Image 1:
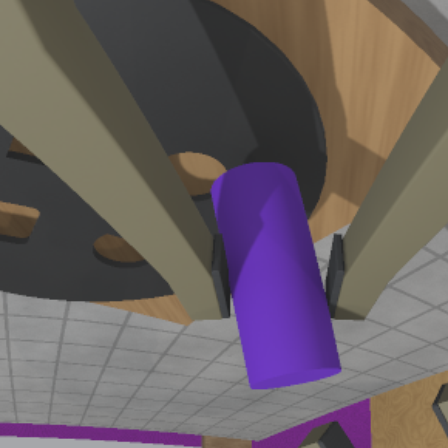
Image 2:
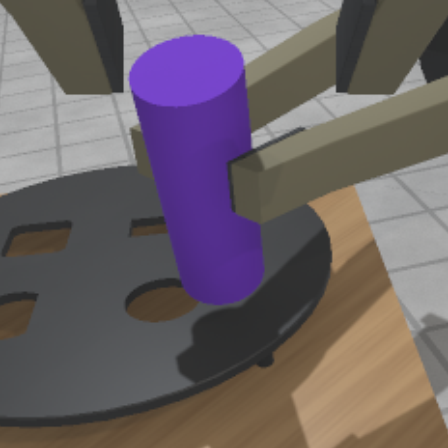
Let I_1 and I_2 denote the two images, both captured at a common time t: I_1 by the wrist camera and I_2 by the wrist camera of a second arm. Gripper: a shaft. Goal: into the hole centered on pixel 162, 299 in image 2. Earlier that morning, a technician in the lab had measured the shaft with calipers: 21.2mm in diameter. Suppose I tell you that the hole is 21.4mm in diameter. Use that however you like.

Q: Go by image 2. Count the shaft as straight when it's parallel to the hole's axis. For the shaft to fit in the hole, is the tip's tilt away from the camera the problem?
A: Yes
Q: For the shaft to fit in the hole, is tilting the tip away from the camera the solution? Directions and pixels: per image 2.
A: No
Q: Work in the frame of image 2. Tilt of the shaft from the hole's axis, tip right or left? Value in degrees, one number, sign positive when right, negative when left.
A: +3
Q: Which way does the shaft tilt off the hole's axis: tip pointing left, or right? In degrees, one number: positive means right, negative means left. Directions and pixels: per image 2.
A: +3
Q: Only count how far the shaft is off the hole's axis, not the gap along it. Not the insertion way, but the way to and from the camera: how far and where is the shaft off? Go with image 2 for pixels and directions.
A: 11 mm too close to the camera
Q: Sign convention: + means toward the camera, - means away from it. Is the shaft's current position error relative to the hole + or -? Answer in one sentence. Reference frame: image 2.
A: The error is +.
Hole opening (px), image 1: (189, 178)
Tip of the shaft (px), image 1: (253, 185)
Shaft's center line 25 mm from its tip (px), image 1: (272, 269)
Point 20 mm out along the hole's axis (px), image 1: (182, 230)
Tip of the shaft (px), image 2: (222, 272)
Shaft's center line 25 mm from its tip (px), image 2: (207, 191)
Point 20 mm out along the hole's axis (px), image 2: (148, 232)
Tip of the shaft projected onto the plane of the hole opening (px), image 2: (227, 311)
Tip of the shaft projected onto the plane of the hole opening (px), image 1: (254, 156)
